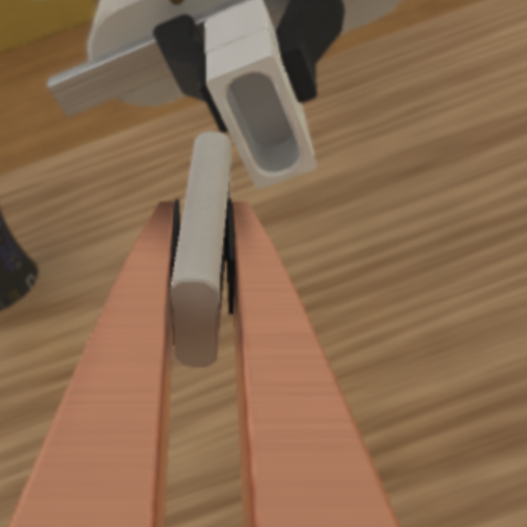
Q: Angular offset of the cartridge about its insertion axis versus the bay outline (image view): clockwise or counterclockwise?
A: clockwise
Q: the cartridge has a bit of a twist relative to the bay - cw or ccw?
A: cw
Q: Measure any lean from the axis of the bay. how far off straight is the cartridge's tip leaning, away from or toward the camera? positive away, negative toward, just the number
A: -1.9°
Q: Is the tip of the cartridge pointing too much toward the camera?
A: Yes
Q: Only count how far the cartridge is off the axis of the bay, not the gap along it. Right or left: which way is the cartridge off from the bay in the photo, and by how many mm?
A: Left, 12 mm
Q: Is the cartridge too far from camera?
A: Yes
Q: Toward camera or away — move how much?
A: 5 mm toward the camera.
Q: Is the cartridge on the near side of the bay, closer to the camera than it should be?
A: No
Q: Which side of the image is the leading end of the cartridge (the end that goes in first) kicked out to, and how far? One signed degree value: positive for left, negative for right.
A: -5.6°
